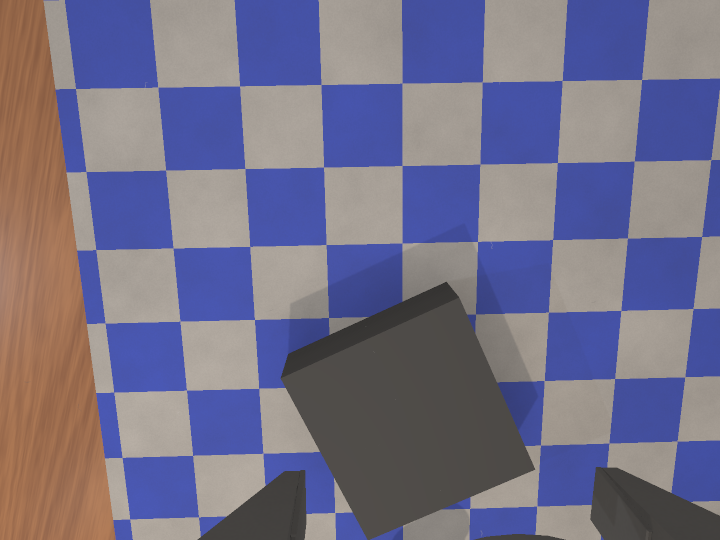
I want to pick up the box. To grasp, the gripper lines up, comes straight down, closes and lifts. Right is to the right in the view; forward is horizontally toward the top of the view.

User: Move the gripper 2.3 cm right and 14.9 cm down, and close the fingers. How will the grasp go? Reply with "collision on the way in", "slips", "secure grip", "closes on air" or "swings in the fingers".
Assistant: collision on the way in
